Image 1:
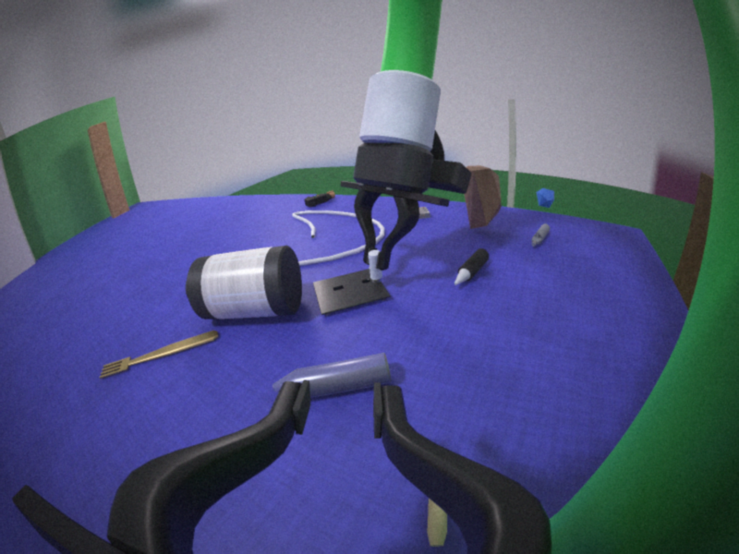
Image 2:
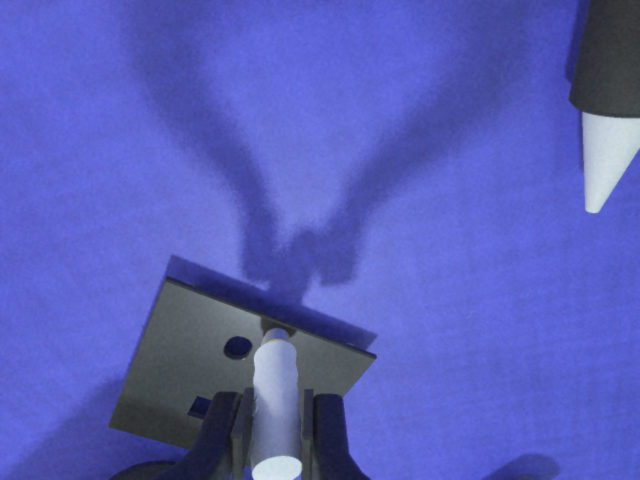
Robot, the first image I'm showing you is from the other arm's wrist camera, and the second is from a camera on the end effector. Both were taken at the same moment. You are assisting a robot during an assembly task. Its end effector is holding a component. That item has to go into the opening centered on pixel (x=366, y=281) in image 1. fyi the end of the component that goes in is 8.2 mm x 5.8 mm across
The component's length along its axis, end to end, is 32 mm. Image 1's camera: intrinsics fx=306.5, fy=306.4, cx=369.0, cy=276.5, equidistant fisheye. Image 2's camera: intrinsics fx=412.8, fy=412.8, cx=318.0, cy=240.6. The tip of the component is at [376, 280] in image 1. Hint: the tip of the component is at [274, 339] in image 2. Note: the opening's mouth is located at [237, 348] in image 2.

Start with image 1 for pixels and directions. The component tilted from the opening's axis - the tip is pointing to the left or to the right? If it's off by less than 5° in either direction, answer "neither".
neither

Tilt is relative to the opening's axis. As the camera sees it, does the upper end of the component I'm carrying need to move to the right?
No

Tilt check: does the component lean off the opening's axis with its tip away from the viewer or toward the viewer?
away

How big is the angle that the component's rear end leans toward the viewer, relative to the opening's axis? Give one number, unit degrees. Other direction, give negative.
6.6

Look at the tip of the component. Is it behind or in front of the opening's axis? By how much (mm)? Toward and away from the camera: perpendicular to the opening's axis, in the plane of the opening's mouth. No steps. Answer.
in front, 4.5 mm

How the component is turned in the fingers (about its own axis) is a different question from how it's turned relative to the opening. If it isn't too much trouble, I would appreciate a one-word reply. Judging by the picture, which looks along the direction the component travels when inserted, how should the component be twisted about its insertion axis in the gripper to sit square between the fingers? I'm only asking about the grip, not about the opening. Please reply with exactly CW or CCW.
CCW

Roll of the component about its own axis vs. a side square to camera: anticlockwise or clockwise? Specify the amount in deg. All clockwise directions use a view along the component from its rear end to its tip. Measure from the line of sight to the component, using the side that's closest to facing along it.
Hard to tell from this view: somewhere between 1.0° anticlockwise and 54.0° anticlockwise. A closer look or another angle would help.
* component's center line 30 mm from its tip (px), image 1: [374, 254]
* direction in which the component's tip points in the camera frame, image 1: [0.08, 0.79, 0.60]
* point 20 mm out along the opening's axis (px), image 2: [221, 419]
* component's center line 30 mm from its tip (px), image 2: [277, 462]
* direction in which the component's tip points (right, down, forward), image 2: [-0.10, -0.58, 0.81]
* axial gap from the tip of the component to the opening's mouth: 1.2 mm
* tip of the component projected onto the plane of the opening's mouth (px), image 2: [275, 335]
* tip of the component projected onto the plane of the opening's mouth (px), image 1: [376, 282]
